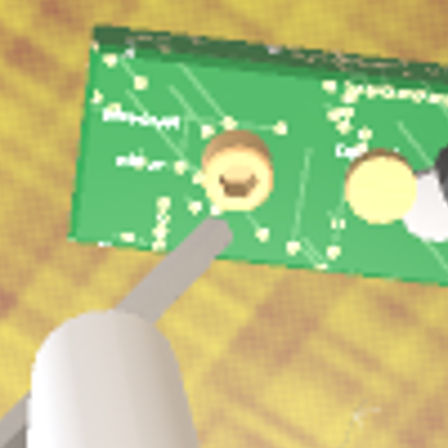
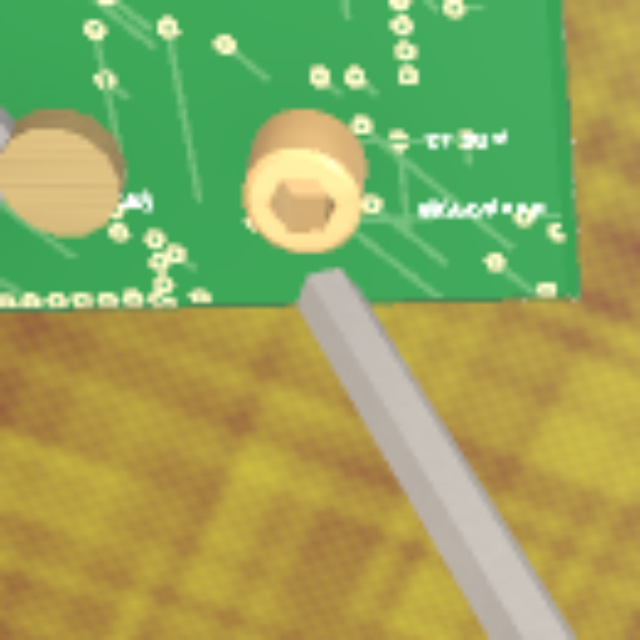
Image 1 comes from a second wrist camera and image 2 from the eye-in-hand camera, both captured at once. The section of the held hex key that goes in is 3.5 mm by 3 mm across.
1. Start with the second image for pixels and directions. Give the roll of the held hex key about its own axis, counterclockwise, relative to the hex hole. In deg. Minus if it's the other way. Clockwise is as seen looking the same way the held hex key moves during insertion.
2

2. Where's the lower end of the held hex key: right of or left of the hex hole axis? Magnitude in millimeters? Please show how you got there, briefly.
Tip at [327, 295], hex hole at [301, 205]
Gap along the axis ≈ 11.6 mm
Pushed straight in, it lands at [342, 190]
Its miss has a component of 37.6 px right
Scale that way ≈ 18.09 px/mm
Offset = 37.6 / 18.09 = 2.1 mm
Answer: Right, 2.1 mm

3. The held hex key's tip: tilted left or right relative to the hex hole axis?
Left

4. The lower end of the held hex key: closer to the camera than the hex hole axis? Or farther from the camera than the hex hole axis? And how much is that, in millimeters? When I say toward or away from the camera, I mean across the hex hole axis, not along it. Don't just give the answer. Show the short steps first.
The second image: tip at [327, 295], hex hole at [301, 205]
The first image: tip at [215, 233], hex hole at [238, 180]
Let g be the gap along the axis, d the offset away from the second image's camera, and s the offset to the right in the second image
s ≈ 2.1 mm
In the second image it looks 4.3 mm out along the axis: 0.48 g + 0.88 d - 0.01 s = 4.3
In the first image it looks 4.5 mm out along the axis: 0.36 g - 0.82 d - 0.45 s = 4.5
Solving: g = 11.7 mm, d = -1.5 mm
Answer: Closer, 1.5 mm
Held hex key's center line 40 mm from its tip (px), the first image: [43, 408]
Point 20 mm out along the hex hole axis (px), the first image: [247, 264]
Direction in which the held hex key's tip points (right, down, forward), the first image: [0.40, -0.31, 0.86]
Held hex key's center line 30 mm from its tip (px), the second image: [513, 606]
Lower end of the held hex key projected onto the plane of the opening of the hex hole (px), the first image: [212, 186]

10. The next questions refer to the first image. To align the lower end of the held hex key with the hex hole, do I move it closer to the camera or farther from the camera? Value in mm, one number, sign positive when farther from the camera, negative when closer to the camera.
-0.3
